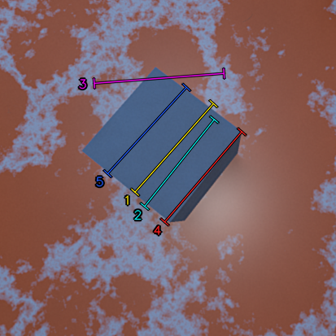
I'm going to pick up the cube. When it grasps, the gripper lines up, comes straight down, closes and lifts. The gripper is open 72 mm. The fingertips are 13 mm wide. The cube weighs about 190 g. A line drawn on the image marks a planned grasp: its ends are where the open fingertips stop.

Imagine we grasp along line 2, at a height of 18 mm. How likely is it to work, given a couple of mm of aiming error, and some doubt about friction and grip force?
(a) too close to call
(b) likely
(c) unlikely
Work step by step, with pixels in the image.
Open fingertips: (144, 206) and (214, 119)
Way in: clear.
The fingers overlap it by 42 mm from their tips.
Width at the pads: 59 mm
Once gripped, the pads press on it head-on.
Weight: about 190 g
Center of mass: (171, 152), 6 mm horizontally from the middle of where it's gripped
The pads can hold that.
Answer: b
